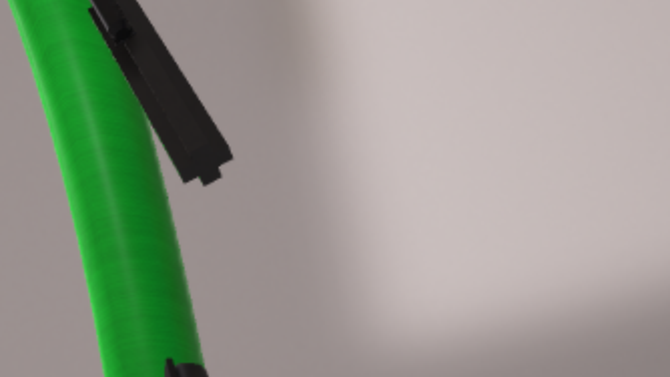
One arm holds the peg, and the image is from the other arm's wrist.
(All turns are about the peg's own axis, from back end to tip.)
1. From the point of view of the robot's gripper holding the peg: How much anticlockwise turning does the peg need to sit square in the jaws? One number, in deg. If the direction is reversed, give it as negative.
-8
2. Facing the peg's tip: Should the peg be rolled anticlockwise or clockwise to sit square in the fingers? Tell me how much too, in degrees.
8 degrees anticlockwise
